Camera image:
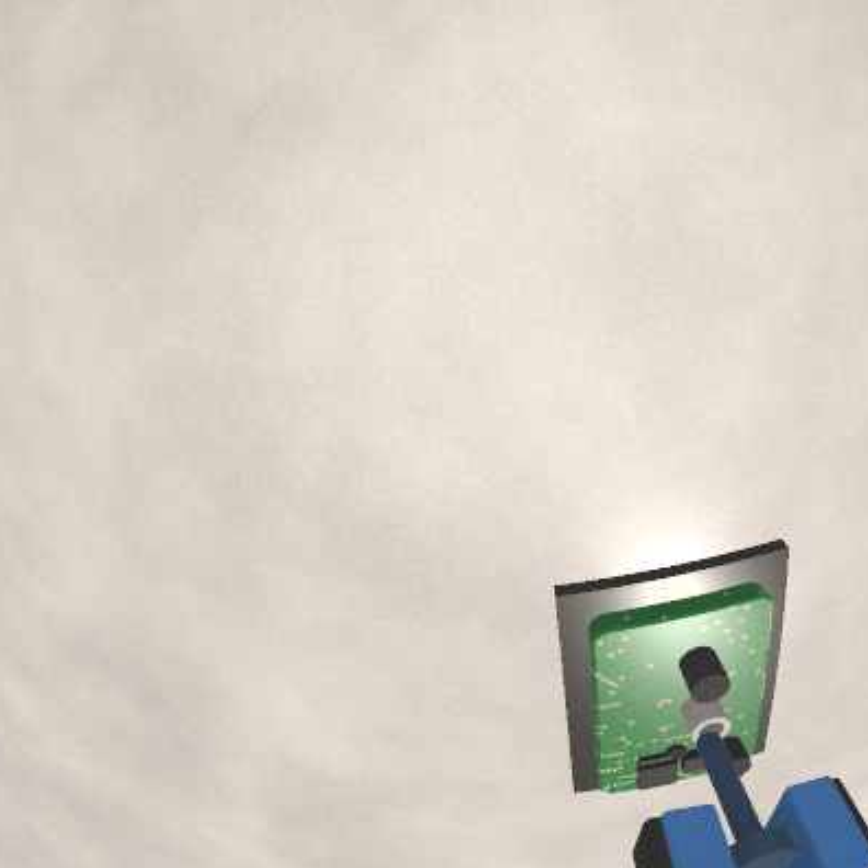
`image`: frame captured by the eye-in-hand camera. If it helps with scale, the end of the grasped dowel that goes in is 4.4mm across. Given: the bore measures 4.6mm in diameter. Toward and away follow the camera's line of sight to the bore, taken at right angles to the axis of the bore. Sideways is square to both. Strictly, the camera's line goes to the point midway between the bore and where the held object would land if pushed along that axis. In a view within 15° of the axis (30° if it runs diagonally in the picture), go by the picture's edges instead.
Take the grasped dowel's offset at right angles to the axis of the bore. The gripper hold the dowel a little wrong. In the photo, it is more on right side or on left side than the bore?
Left side

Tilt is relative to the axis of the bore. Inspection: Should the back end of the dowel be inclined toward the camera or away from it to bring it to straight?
The back end should be inclined 3° toward the camera.

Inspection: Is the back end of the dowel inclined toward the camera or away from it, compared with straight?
The back end is inclined 3° away from the camera.
